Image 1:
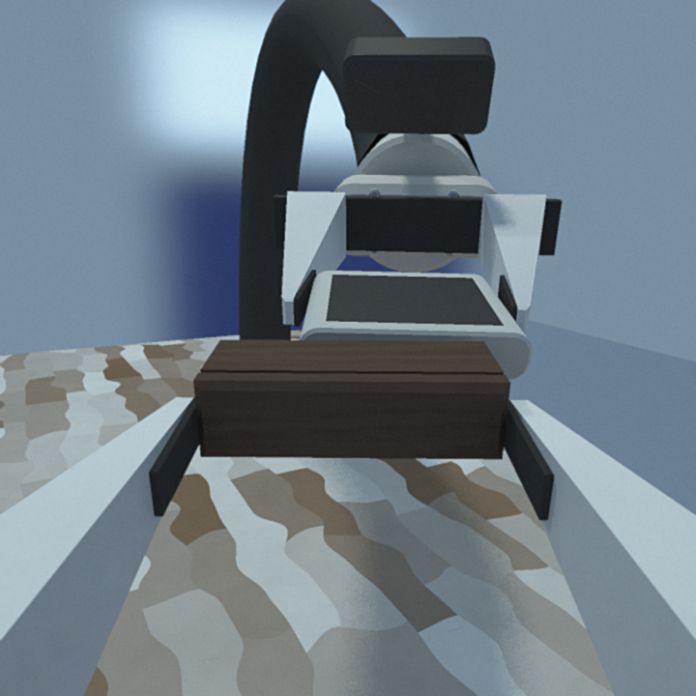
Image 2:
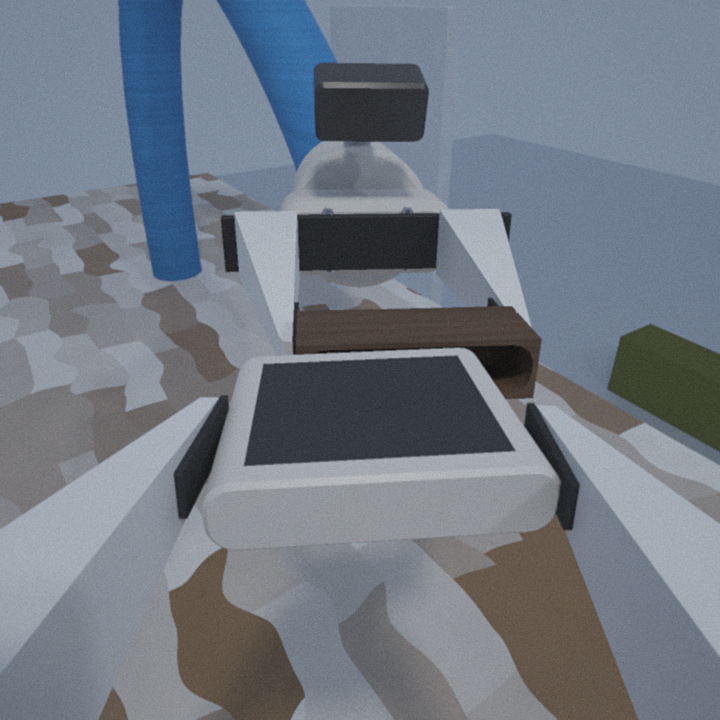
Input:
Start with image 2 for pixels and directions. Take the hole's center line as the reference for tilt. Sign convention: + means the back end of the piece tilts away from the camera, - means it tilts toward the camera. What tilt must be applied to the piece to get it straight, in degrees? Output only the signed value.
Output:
+3
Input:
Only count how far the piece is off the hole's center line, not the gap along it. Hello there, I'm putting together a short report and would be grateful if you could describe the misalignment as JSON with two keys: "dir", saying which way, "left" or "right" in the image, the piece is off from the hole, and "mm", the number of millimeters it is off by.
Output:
{"dir": "left", "mm": 13.2}
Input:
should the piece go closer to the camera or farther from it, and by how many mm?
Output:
farther from the camera, 6.3 mm
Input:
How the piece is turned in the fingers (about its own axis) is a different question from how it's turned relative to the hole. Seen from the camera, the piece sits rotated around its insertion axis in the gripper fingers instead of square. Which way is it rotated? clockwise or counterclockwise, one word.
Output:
counterclockwise
